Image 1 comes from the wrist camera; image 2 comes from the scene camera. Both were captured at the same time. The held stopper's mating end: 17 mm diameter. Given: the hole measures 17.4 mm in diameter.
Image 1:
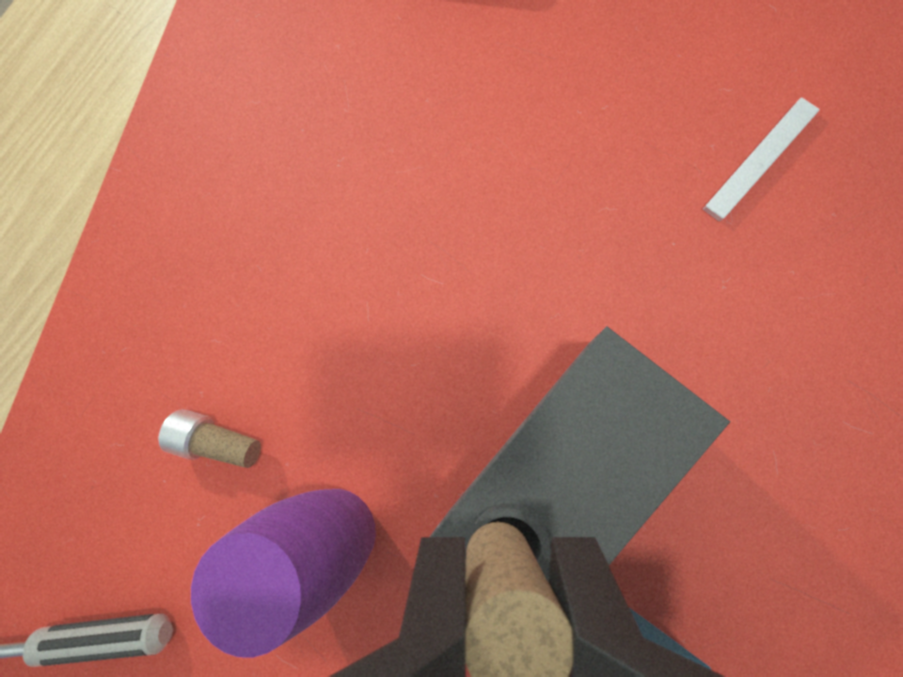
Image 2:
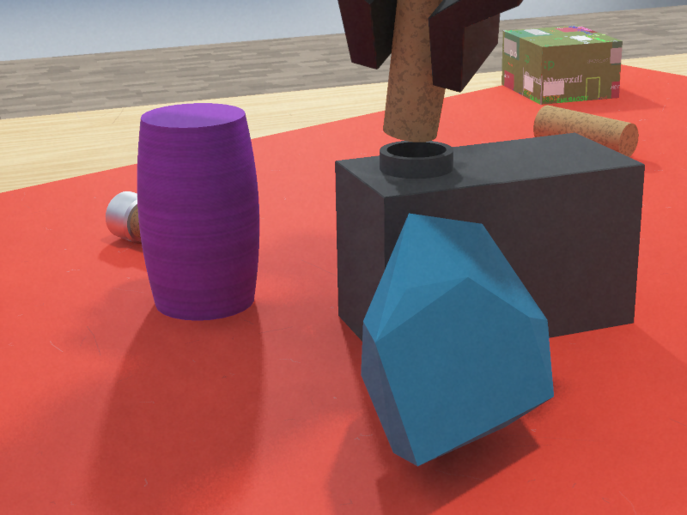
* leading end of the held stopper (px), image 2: (409, 132)
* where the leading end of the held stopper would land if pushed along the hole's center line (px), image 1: (499, 549)
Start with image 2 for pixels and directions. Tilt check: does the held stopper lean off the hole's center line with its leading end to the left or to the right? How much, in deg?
left, 8 deg
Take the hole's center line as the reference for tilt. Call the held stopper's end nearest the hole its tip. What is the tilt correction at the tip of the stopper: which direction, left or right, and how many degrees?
Right, 8°
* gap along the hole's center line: 4.8 mm
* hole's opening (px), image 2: (416, 149)
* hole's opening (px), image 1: (508, 550)
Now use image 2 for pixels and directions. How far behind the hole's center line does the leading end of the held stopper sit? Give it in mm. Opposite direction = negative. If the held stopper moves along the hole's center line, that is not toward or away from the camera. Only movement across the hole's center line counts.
1.4
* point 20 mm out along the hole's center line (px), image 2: (416, 81)
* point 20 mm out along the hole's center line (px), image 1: (502, 578)
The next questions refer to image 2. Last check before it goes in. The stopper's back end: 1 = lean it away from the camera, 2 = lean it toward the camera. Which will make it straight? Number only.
1
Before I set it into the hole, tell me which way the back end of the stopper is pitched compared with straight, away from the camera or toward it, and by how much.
Toward the camera by 4°
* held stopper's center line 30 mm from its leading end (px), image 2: (424, 31)
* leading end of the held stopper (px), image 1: (497, 554)
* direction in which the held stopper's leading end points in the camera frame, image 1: [0.00, 0.09, 1.00]
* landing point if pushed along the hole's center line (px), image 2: (409, 148)
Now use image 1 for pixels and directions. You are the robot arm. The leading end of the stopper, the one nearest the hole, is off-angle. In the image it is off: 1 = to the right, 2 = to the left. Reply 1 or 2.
2
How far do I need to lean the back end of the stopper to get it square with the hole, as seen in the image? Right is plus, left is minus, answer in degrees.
-9°
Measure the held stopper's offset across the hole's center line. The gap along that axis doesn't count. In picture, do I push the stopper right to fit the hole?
Yes
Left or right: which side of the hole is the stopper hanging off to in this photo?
left
